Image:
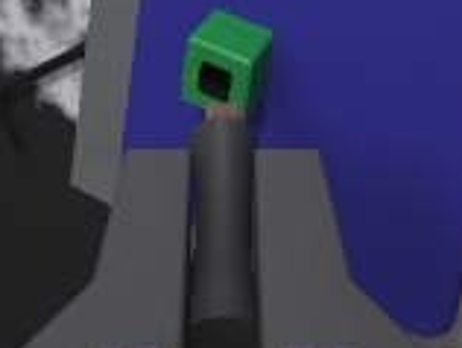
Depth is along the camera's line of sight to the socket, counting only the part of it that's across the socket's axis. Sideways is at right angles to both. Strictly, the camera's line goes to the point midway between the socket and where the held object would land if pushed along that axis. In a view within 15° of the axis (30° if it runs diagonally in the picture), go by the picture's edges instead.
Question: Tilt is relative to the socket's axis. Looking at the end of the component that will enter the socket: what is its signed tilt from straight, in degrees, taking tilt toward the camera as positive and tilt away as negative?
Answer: 3.2°
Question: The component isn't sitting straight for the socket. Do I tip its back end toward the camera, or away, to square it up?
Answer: Toward
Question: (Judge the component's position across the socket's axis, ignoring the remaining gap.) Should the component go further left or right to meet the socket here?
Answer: left
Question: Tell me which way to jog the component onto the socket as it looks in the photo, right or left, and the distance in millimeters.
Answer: Left, 4 millimeters
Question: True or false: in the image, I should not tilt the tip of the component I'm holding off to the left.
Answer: True
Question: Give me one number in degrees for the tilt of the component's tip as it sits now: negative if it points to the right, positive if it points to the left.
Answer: +30.5°
